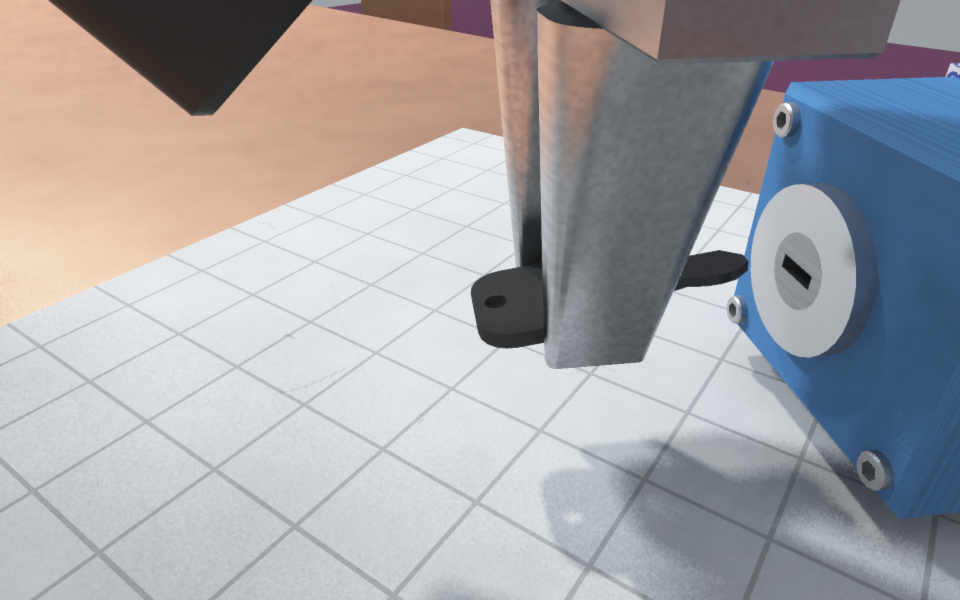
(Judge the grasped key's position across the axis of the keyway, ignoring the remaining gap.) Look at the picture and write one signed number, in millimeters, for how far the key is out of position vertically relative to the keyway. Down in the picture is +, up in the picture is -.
-2.2 mm

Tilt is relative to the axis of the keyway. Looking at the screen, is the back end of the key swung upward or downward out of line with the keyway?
downward

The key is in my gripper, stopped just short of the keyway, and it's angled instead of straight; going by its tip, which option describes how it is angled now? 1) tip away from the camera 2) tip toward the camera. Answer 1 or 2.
2

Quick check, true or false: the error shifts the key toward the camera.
True

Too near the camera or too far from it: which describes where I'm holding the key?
Too near the camera.
